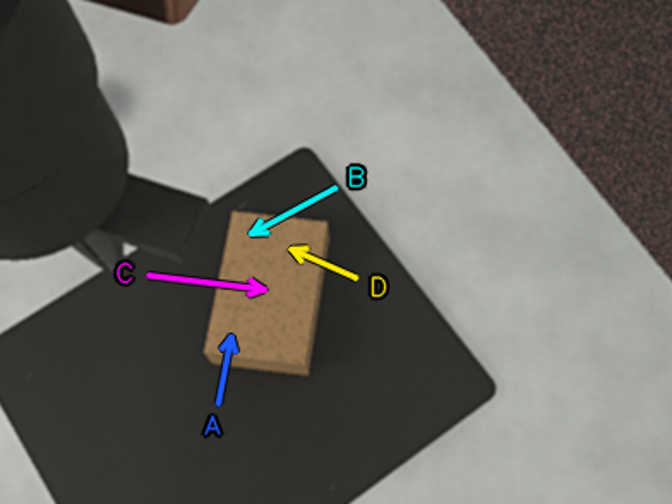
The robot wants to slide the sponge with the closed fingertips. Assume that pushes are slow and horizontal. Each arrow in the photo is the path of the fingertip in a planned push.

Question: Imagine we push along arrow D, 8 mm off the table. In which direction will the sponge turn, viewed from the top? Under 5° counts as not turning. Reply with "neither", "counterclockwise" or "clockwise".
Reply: counterclockwise

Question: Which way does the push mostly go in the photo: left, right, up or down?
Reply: left
